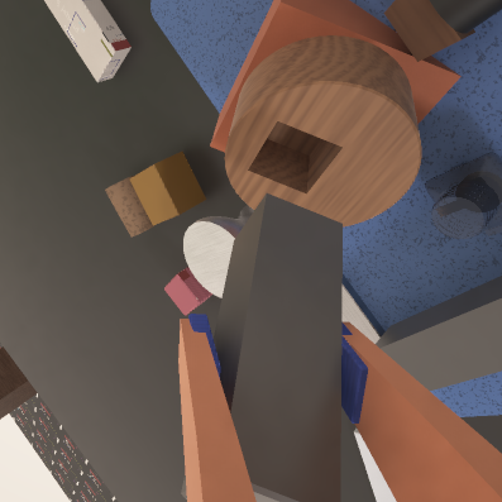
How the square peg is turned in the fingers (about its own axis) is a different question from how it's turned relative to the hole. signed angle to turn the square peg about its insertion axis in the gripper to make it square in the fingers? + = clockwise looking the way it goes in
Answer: -14°
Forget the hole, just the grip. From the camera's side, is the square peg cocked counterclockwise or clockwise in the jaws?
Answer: clockwise
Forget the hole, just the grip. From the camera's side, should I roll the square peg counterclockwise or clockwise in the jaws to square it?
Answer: counterclockwise
